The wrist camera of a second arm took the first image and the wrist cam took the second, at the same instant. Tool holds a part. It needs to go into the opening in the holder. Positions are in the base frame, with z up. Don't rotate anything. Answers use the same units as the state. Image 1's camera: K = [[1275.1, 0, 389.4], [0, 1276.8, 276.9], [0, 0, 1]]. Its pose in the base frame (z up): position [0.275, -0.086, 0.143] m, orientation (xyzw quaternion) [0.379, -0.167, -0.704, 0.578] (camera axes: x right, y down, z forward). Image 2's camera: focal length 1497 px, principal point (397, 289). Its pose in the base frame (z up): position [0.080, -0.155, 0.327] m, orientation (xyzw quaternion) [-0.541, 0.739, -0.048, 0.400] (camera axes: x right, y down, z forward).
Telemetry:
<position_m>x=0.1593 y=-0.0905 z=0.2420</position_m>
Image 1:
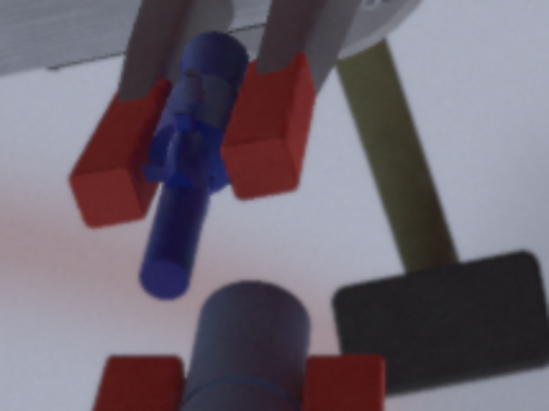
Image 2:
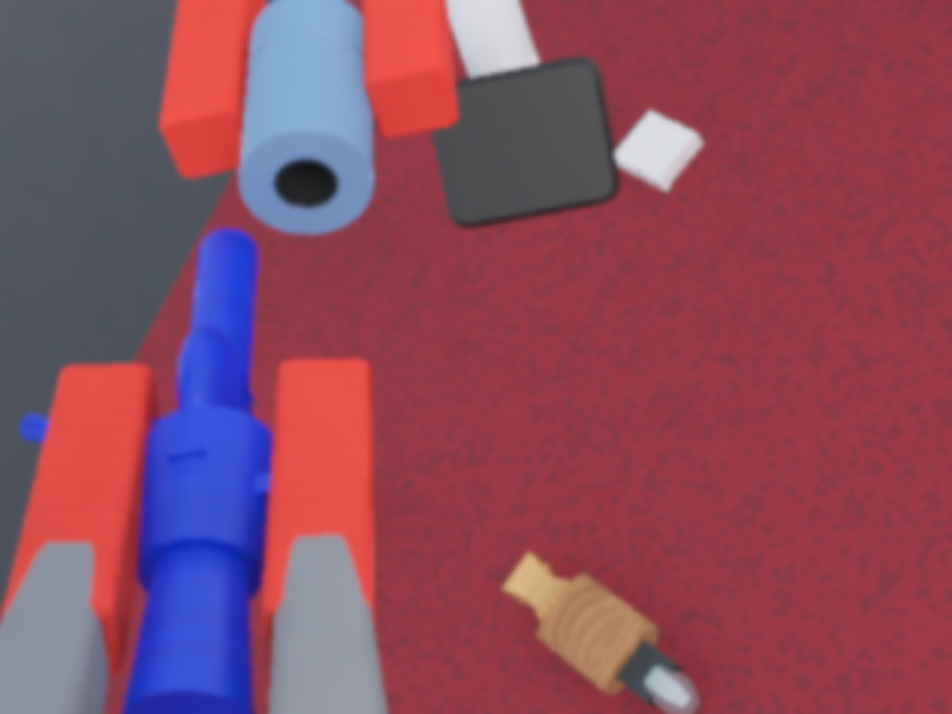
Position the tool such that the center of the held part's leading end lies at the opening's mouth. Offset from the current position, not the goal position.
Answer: x=0.0005 y=-0.0108 z=0.0023
